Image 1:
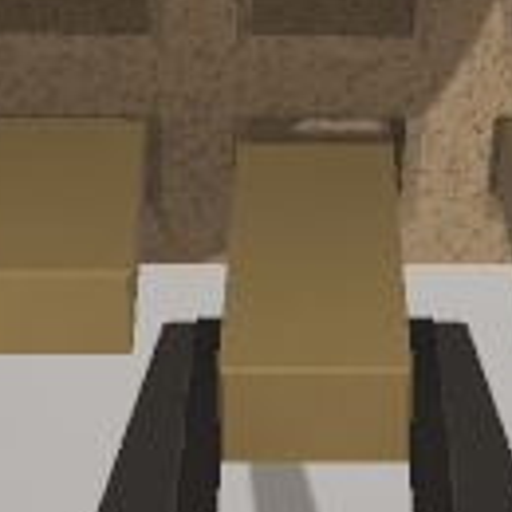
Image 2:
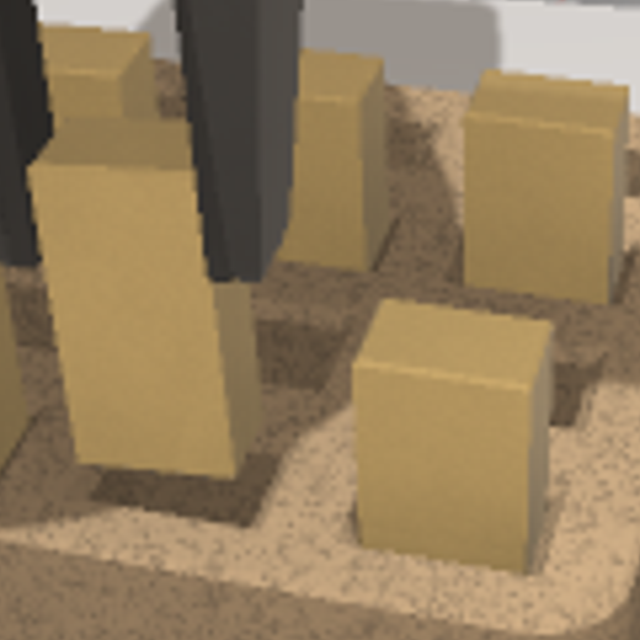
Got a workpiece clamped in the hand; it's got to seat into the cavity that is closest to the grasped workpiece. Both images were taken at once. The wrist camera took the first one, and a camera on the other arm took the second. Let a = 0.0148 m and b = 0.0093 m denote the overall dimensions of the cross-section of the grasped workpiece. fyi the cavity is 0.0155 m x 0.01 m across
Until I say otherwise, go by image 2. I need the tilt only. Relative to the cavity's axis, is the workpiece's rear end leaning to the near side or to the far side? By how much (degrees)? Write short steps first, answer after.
Tip at [172, 443]
30 mm back along its center line: [131, 150]
If it were straight, that would be at [139, 165]
The difference has a component of 17.0 px to the far side
At about 6.47 px/mm, that's 17.0 / 6.47 = 2.6 mm
Its rear end leans asin(2.6 / 30) = 5° that way, so its tip points to the near side
Answer: Far side, 5 degrees
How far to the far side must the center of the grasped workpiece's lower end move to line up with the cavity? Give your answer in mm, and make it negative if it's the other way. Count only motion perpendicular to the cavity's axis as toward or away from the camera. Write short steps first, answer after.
Image 2: tip at [172, 443], cavity at [185, 467]
Image 1: tip at [315, 182], cavity at [326, 170]
Let g be the gap along the axis, d the offset away from image 2's camera, and s the offset to the right in image 2
s ≈ -0.9 mm
In image 2 it looks 2.3 mm out along the axis: 0.75 g + 0.66 d = 2.3
In image 1 it looks 1.0 mm out along the axis: 0.63 g - 0.74 d - 0.23 s = 1.0
Solving: g = 2.3 mm, d = 0.9 mm
Answer: -0.9
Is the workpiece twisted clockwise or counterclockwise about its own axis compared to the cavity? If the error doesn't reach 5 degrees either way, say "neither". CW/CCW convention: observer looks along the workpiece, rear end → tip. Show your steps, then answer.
Across its tip, its midline runs from [99, 436] to [246, 450]
Matched to the cavity, that would run from [100, 435] to [245, 452]
So it's rolled about 2° counterclockwise
Answer: neither
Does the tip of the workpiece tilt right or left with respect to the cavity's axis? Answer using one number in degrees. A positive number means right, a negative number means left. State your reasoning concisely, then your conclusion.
Tip at [172, 443]
30 mm back along its center line: [131, 150]
If it were straight, that would be at [139, 165]
The difference has a component of 6.6 px left
At about 12.15 px/mm, that's 6.6 / 12.15 = 0.5 mm
Its rear end leans asin(0.5 / 30) = 1° that way, so its tip points right
Answer: 1
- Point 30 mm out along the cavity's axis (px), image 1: [347, 416]
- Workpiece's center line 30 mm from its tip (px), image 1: [315, 412]
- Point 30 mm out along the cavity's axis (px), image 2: [153, 192]
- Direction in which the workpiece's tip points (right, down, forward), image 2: [0.06, 0.82, 0.56]
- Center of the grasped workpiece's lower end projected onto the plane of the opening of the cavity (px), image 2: [174, 462]
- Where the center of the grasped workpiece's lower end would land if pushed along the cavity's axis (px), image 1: [313, 167]
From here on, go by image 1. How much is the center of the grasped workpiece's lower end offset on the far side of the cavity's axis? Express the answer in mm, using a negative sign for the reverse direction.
-0.6
